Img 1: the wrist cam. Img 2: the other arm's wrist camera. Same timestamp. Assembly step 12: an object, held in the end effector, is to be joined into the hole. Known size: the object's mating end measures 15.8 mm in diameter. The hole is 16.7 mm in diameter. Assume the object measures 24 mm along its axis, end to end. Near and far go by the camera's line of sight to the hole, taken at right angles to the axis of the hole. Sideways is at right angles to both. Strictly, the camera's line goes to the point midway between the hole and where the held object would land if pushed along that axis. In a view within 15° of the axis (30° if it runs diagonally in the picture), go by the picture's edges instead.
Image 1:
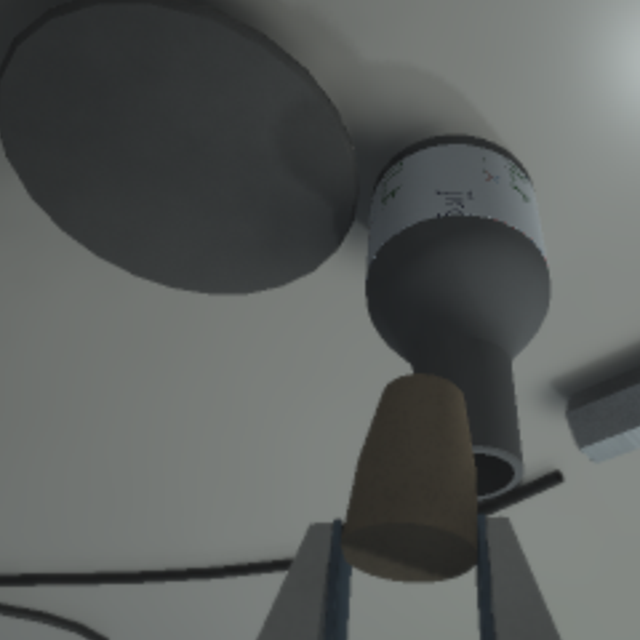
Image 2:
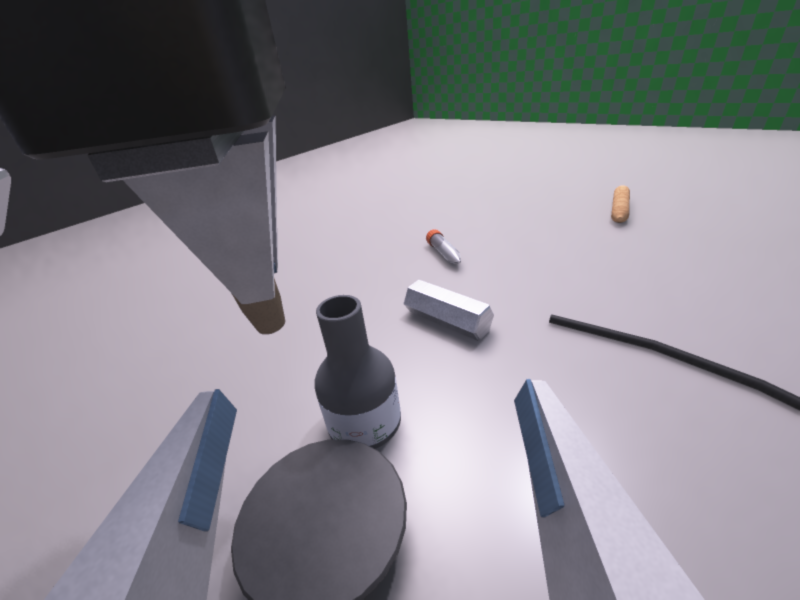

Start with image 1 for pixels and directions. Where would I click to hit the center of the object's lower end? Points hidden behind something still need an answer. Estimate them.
(423, 400)
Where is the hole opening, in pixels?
(468, 476)
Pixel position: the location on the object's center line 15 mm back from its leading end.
(414, 491)
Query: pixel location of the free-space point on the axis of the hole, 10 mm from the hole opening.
(471, 528)
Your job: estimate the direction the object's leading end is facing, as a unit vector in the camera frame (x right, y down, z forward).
[0.04, -0.76, 0.64]
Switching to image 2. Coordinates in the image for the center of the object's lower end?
(271, 324)
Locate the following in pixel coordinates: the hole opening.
(338, 306)
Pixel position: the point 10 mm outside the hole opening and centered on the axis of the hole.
(333, 287)
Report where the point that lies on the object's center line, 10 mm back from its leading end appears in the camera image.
(262, 306)
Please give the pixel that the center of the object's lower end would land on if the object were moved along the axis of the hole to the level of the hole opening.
(273, 329)
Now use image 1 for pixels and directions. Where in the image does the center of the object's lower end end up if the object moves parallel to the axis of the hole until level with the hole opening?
(423, 384)
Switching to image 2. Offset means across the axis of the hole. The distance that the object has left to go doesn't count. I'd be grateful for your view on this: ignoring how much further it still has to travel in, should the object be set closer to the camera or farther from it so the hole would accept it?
farther
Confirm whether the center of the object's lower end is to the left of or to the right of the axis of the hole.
Left
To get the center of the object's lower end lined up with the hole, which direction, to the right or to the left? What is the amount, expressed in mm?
Right, 29.0 mm
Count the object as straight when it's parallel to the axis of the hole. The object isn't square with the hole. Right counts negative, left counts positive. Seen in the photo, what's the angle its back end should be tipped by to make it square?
-3°
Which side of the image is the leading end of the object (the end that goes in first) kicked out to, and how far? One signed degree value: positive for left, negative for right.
-3°
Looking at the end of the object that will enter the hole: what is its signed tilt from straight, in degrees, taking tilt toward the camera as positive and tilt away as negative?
-4°
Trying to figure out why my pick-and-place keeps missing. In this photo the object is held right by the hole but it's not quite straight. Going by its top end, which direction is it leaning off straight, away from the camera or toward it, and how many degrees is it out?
Toward the camera, 4°
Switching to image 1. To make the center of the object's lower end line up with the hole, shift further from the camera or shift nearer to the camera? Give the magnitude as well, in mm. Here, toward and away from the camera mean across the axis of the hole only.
Further, 28.4 mm
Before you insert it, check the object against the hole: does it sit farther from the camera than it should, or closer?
Closer
